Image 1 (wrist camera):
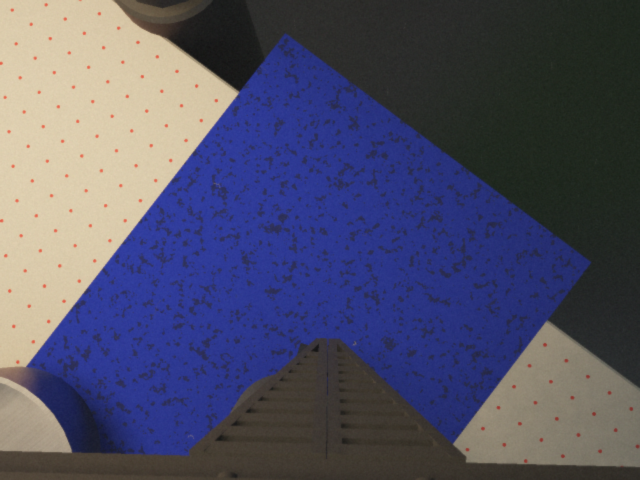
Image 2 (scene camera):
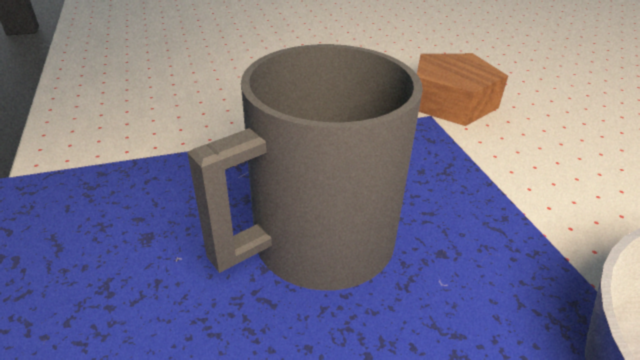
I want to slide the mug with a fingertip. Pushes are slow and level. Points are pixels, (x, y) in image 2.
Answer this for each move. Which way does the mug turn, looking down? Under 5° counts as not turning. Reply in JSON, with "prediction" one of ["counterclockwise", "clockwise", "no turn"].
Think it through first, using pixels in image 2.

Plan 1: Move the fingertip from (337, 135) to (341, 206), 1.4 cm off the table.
Center of mass: (317, 181)
Looking along the push, its line passes 1.3 cm left of the center of mass.
Pushing on the left turns it clockwise.
Answer: {"prediction": "clockwise"}
